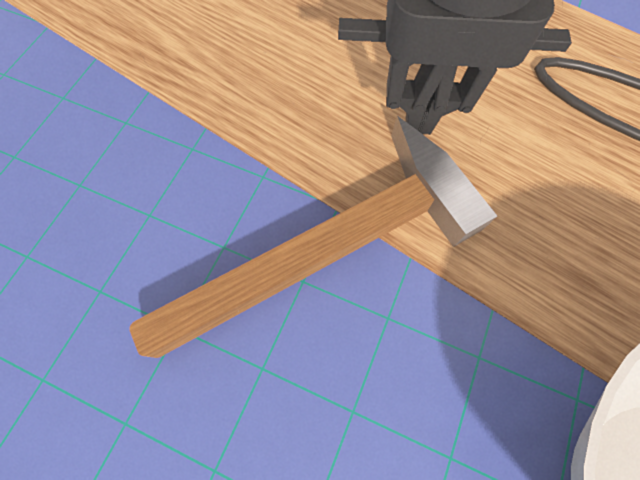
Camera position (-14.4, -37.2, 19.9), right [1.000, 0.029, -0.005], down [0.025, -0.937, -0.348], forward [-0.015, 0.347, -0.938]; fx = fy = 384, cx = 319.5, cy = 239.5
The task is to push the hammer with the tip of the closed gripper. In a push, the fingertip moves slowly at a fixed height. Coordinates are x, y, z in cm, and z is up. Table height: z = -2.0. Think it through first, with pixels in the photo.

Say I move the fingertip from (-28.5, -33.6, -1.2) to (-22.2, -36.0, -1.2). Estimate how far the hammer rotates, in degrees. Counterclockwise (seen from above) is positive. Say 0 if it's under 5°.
Center of mass: (422, 195)
Path: (69, 304) to (176, 354)
Looking along the push, its line passes 13.8 cm right of the center of mass.
Pushing on the right turns it counterclockwise.
Answer: 11
